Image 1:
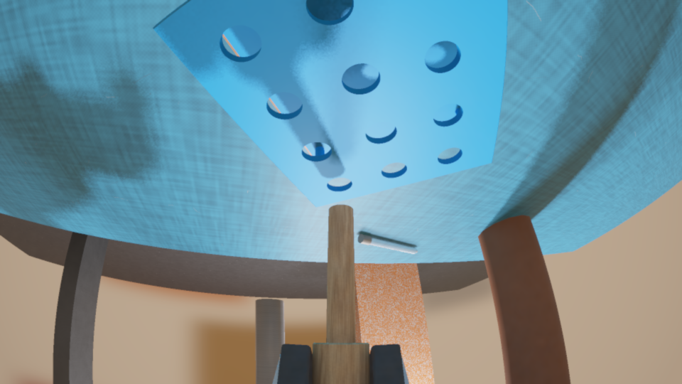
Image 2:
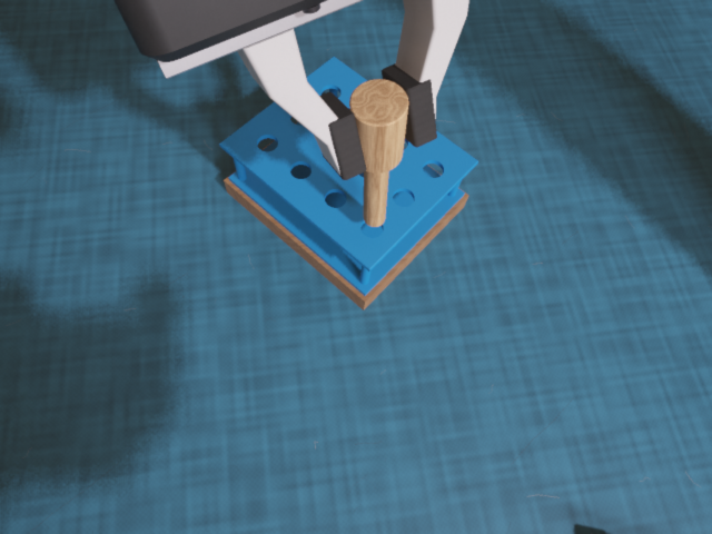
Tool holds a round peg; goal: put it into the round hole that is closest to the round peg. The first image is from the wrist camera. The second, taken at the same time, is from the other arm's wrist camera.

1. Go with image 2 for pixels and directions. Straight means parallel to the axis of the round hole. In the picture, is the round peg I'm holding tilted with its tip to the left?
No
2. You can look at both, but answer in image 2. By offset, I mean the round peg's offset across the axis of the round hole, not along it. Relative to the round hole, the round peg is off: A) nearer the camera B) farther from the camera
A
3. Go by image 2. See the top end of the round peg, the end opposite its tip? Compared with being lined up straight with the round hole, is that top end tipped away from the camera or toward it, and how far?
Toward the camera, 3 degrees.
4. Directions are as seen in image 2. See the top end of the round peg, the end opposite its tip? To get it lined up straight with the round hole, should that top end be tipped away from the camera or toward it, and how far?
Away from the camera, 3 degrees.
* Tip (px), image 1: x=340, y=210
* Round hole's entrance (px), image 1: x=339, y=184
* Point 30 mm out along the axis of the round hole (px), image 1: x=345, y=252
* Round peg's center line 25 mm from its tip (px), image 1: x=340, y=270
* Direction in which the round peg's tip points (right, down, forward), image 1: [0.00, -0.85, 0.52]
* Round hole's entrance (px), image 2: x=372, y=227
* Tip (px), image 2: x=374, y=217
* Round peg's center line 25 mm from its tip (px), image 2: x=375, y=189
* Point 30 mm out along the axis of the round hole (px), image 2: x=377, y=194
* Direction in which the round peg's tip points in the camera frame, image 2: [0.01, 0.39, 0.92]
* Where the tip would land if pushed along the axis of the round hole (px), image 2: x=372, y=229
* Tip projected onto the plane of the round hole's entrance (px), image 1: x=338, y=186
